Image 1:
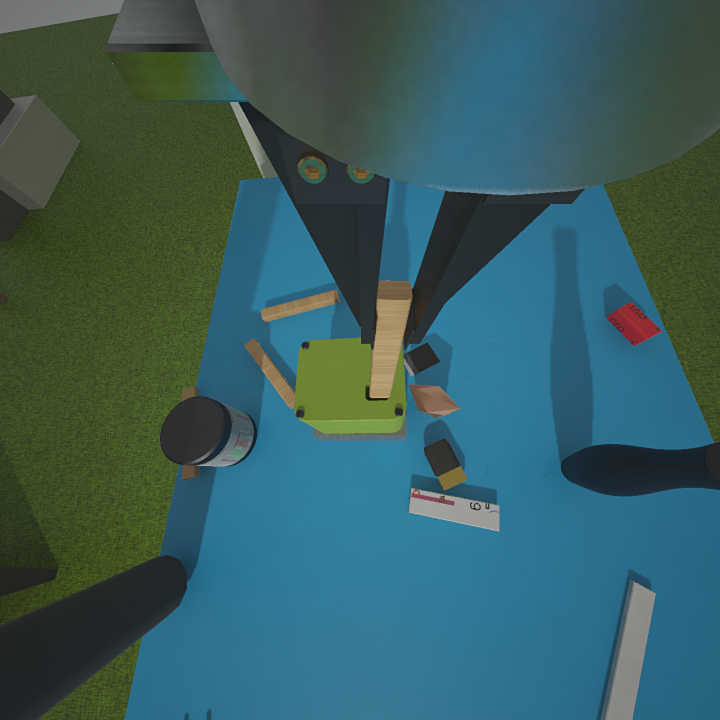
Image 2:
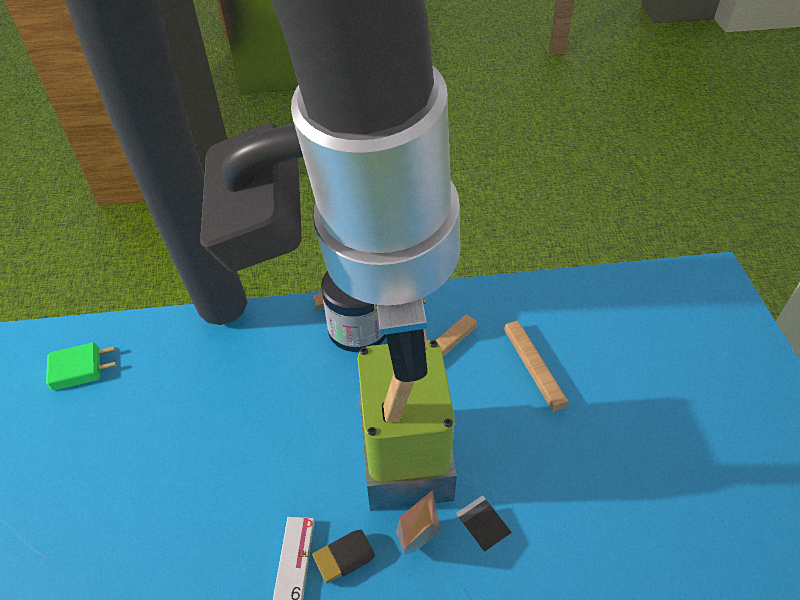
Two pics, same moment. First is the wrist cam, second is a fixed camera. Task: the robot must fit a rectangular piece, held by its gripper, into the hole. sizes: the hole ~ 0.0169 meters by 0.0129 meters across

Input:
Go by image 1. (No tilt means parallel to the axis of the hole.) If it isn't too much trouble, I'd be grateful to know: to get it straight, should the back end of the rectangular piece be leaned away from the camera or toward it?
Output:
Toward
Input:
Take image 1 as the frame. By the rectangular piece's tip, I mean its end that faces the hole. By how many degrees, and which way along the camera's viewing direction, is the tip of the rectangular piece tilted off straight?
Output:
9° toward the camera
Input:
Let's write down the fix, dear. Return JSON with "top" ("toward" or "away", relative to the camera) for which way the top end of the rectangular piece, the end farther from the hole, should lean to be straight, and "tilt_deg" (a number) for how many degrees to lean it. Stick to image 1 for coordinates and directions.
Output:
{"top": "toward", "tilt_deg": 9}
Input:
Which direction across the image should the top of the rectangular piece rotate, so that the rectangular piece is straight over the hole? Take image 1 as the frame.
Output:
Left
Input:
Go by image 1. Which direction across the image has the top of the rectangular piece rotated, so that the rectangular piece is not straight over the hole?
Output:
Right
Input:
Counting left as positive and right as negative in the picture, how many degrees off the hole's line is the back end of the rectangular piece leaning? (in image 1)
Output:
-8°
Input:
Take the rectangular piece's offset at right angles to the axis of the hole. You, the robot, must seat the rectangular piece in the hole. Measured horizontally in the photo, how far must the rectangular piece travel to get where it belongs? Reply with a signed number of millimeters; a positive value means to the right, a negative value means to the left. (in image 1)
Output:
-2.0 mm
